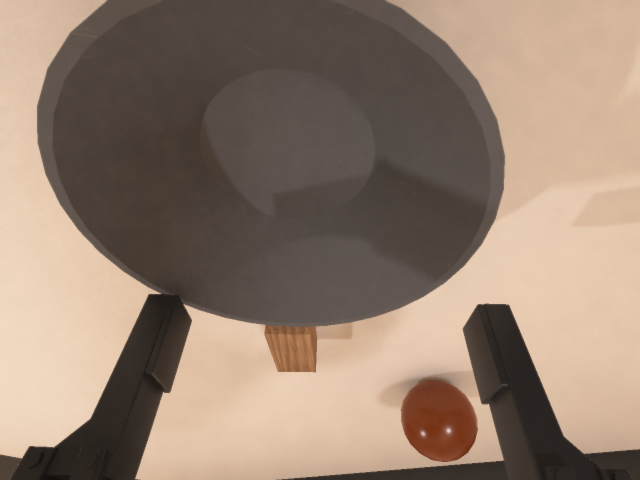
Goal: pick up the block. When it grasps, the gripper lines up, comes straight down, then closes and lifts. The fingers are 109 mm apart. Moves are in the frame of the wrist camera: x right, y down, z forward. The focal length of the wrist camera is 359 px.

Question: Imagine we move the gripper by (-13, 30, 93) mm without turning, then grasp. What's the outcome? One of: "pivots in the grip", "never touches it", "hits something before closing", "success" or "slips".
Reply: success

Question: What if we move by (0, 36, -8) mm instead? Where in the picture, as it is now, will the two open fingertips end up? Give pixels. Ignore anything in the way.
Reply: (178, 408) and (478, 419)

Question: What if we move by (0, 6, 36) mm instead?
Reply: (213, 305) and (437, 311)
